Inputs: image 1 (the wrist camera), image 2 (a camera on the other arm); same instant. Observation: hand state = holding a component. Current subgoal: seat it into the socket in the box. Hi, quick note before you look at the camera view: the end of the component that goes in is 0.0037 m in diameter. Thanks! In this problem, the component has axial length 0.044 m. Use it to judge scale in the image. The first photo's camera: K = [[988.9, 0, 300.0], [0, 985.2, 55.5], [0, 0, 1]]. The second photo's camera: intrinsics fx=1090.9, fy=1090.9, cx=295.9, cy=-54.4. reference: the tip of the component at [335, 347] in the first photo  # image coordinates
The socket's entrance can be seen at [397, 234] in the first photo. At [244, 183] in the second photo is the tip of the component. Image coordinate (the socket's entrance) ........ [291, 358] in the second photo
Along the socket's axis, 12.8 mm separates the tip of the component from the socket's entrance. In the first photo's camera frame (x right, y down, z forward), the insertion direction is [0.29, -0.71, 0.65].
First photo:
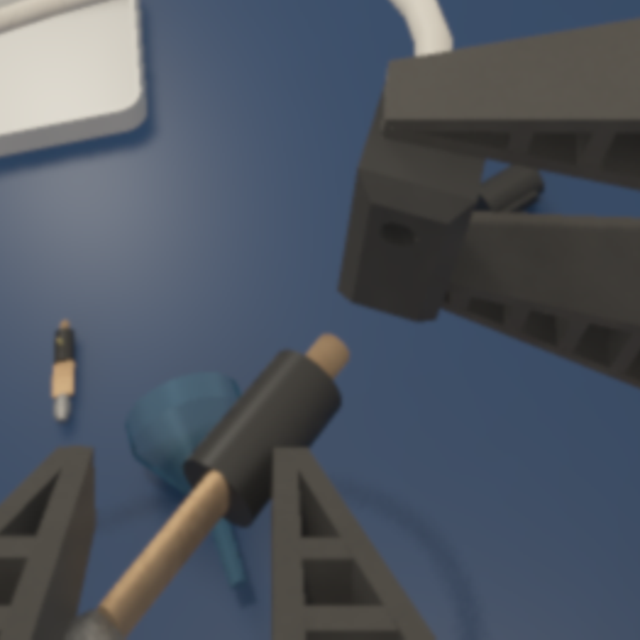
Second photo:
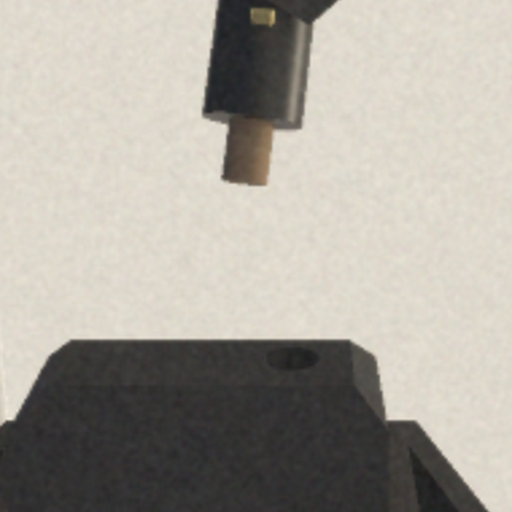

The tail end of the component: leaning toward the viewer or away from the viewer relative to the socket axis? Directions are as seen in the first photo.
Toward
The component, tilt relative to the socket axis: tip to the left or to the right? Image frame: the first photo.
Right
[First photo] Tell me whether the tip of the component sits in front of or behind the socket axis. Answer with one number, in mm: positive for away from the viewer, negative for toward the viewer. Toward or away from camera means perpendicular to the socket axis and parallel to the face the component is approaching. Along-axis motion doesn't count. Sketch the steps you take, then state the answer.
The first photo: tip at [335, 347], socket at [397, 234]
The second photo: tip at [244, 183], socket at [291, 358]
Let g be the gap along the axis, d the offset away from the first photo's camera, and s the offset to the right in the first photo
s ≈ -3.1 mm
In the first photo it looks 12.9 mm out along the axis: 0.85 g + 0.53 d + 0.01 s = 12.9
In the second photo it looks -3.8 mm across the axis (right is positive): -1.0 d - 0.04 s = -3.8
Solving: g = 12.8 mm, d = 3.9 mm
Answer: 3.9
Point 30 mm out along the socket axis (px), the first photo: [322, 512]
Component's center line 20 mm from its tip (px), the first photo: [211, 500]
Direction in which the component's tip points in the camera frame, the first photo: [0.58, -0.50, 0.64]
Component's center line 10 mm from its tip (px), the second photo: [259, 60]
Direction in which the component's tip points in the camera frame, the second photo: [-0.11, 0.95, -0.29]
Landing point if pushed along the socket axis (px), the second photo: [244, 341]
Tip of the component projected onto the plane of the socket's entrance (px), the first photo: [366, 244]
